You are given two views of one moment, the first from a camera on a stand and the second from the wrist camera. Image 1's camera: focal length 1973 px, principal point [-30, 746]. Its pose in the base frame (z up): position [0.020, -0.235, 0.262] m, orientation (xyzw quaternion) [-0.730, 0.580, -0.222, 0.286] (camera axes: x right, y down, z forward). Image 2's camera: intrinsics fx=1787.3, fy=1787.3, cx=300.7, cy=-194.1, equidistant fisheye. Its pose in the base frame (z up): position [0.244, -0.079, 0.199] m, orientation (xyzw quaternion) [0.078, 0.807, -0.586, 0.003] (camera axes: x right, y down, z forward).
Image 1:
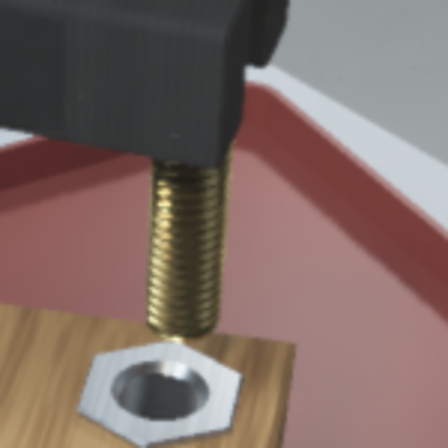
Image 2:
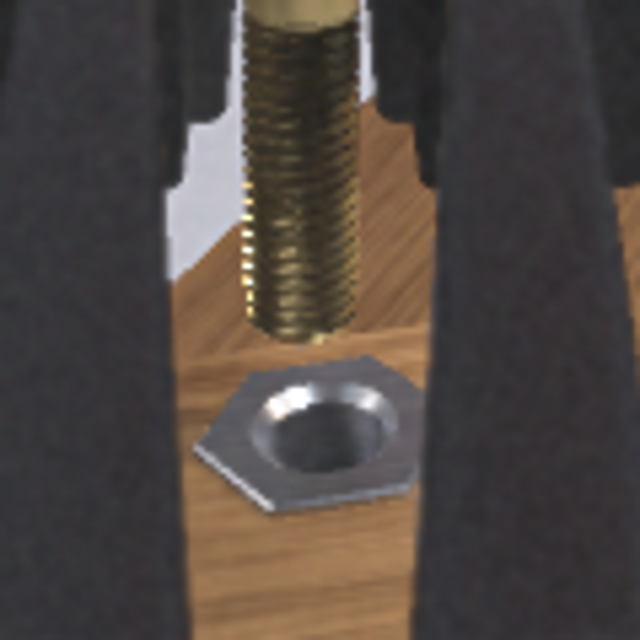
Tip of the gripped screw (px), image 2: [301, 316]
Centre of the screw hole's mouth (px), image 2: [324, 426]
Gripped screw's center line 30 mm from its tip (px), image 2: [301, 12]
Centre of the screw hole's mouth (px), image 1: [160, 390]
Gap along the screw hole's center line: 11.2 mm
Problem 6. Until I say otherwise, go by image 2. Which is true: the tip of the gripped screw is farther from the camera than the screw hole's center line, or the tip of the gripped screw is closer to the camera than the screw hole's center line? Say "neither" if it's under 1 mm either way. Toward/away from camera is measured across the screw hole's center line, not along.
Farther
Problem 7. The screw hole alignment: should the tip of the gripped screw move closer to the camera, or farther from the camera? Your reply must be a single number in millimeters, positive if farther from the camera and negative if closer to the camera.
-2.0
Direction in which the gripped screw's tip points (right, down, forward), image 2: [0.00, 0.95, 0.32]
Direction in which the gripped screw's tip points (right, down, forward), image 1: [0.04, 0.61, 0.79]
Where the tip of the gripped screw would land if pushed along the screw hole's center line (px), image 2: [312, 414]
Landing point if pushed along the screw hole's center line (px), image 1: [176, 389]
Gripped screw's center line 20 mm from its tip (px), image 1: [189, 194]
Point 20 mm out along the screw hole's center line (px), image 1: [170, 264]
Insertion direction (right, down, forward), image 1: [0.01, 0.67, 0.74]
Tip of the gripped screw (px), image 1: [182, 320]
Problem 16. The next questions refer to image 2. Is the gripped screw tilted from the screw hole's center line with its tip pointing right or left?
Left
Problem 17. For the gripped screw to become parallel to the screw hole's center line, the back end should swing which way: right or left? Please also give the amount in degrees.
Left, 5 degrees
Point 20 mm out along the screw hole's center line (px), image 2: [303, 244]
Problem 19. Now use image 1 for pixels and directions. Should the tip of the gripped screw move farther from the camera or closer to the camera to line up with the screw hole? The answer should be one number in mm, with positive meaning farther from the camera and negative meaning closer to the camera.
-0.5
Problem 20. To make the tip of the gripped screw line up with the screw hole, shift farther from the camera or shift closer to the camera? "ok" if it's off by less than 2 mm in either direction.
ok
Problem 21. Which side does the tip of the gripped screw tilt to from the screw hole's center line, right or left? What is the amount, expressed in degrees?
Right, 1 degree
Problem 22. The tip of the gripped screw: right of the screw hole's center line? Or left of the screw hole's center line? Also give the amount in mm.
Right, 2.1 mm
